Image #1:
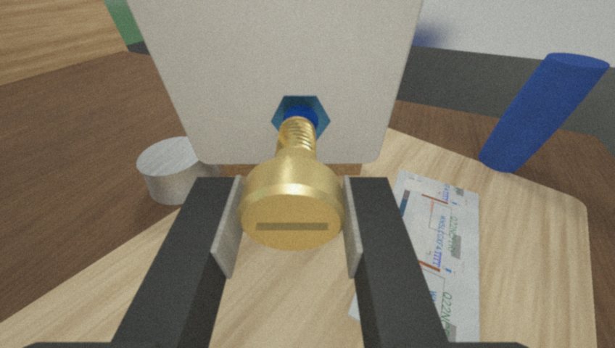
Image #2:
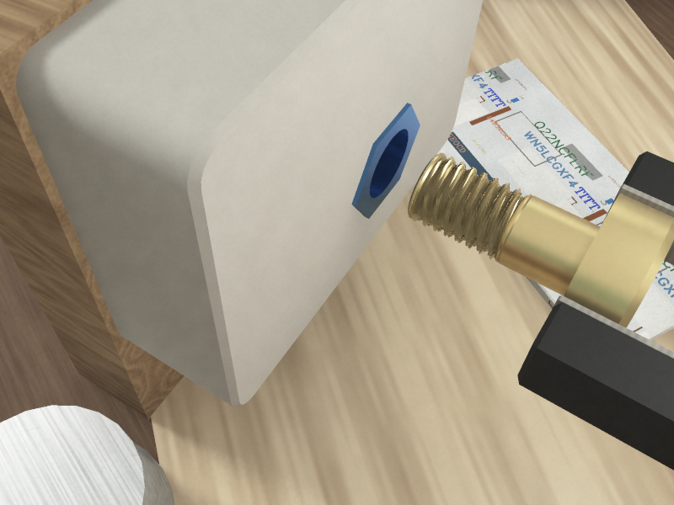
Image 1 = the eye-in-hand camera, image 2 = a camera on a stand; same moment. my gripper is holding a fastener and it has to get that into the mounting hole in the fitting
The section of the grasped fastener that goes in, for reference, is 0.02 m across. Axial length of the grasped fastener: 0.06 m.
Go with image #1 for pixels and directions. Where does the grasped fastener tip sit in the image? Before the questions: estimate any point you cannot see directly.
(297, 132)
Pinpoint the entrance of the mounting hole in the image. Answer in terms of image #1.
(300, 121)
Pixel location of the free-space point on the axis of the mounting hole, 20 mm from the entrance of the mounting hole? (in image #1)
(300, 141)
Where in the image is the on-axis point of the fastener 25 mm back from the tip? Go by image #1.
(295, 161)
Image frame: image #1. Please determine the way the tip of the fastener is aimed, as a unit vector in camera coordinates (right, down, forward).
[0.00, -0.69, 0.72]
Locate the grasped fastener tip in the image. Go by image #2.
(424, 185)
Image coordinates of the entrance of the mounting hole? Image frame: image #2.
(389, 164)
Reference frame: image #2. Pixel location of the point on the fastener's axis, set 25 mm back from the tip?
(510, 226)
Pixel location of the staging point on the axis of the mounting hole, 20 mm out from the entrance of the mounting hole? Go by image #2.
(454, 196)
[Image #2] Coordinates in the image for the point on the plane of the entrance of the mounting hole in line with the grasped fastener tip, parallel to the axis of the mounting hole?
(386, 166)
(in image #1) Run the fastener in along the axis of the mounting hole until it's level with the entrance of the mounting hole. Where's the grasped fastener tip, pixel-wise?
(297, 120)
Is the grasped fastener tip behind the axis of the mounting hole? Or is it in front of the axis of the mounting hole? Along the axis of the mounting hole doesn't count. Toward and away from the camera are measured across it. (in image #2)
in front
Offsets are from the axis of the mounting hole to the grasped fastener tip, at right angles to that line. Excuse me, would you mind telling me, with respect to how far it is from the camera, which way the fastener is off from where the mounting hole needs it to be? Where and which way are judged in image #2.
Too near the camera
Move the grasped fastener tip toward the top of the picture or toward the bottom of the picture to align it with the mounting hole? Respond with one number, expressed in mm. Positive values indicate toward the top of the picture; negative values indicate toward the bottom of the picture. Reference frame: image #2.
1
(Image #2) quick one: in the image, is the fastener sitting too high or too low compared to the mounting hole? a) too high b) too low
b
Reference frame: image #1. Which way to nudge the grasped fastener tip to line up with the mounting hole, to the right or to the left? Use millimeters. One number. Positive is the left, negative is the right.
-2
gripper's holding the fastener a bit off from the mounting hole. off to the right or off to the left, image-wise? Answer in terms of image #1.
to the left
